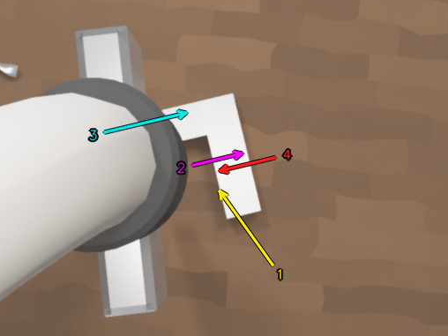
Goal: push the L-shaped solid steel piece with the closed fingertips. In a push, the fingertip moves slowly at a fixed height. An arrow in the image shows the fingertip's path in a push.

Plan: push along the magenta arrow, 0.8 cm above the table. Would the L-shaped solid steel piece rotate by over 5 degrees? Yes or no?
Yes
